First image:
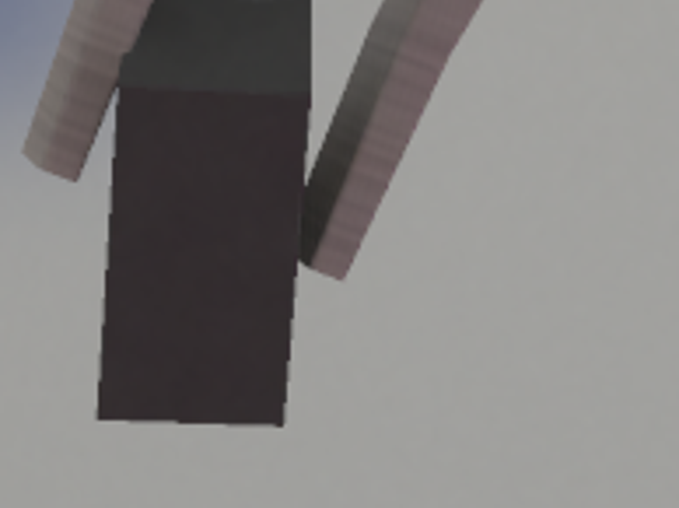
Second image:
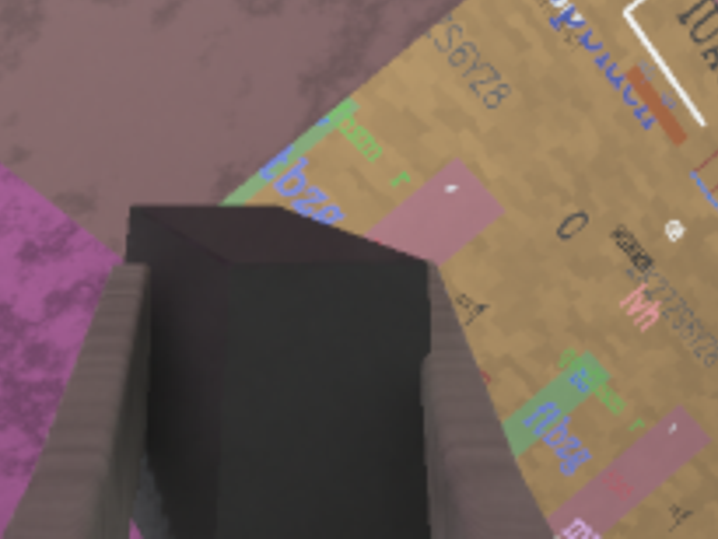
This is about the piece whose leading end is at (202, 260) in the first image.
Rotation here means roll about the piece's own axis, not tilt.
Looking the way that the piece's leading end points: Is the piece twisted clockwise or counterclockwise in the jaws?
clockwise
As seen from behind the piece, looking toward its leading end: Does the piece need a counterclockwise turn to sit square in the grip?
yes
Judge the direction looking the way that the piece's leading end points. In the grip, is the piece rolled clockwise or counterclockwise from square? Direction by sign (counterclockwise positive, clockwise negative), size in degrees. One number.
-21
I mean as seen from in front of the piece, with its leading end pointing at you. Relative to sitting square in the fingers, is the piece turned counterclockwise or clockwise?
counterclockwise
